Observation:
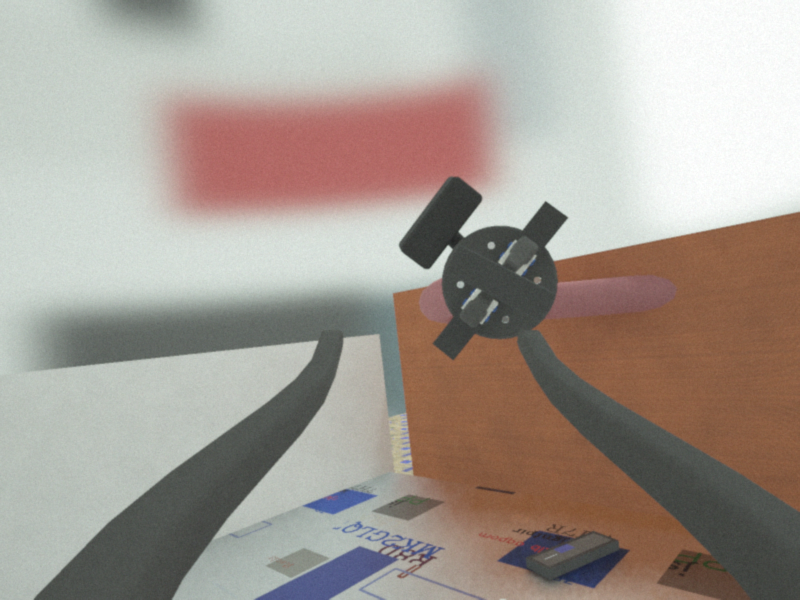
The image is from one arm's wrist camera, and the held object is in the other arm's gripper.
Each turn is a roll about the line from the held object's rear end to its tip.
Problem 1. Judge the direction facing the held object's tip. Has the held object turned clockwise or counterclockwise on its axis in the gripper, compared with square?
counterclockwise

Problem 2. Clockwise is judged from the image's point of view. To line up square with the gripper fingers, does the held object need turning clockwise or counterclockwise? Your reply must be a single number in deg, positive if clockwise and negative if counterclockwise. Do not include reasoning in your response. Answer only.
+10

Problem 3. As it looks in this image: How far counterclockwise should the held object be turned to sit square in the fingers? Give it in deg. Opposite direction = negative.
-10

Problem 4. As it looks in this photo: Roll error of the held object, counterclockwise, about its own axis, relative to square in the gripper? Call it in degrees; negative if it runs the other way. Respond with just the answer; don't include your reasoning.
+10
